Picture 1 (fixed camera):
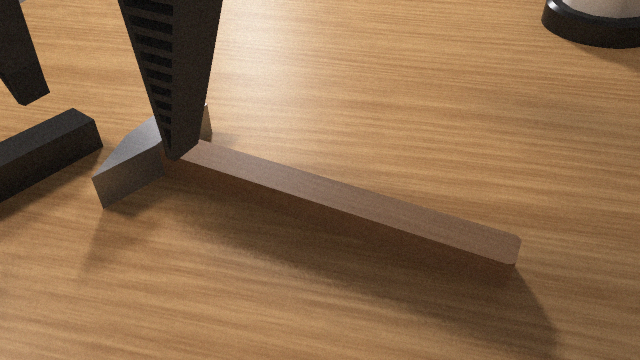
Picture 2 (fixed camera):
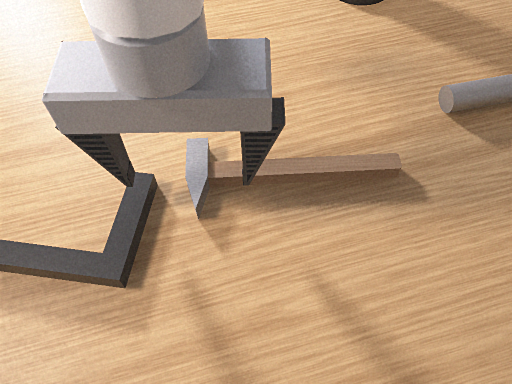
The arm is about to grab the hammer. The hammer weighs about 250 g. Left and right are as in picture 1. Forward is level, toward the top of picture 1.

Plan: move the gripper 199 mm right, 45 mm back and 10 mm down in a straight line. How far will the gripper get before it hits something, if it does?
All the way
